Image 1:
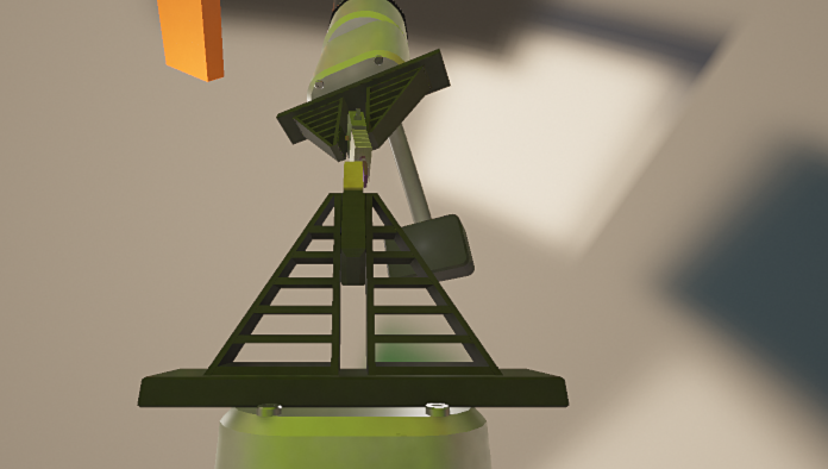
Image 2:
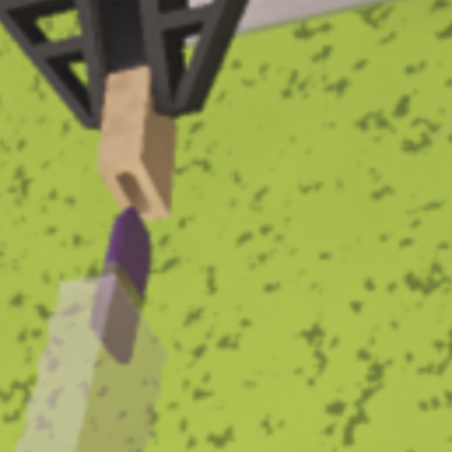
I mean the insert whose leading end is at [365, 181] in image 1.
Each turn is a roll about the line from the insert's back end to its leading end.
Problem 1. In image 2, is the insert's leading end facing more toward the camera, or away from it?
Away
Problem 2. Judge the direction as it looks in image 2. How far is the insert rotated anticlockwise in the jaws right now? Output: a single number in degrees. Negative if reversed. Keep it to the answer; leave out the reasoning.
27
